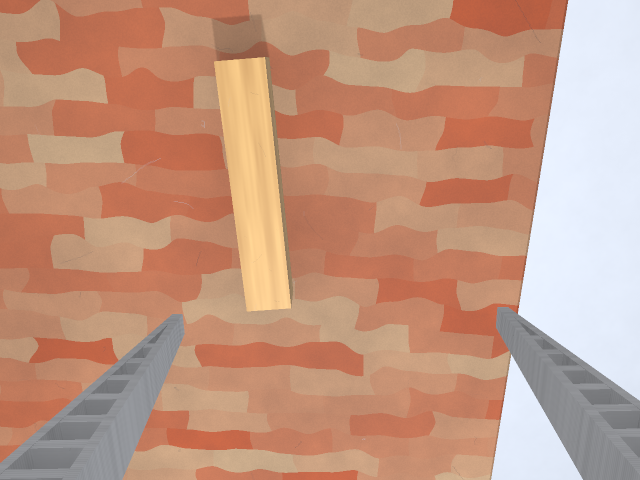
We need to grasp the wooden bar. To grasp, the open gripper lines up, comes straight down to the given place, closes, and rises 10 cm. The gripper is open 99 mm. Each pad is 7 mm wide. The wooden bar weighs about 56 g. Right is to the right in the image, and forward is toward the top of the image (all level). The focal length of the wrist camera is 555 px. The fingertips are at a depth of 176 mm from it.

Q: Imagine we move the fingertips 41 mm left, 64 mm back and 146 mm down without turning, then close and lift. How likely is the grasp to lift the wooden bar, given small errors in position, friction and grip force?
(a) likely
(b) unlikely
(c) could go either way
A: c
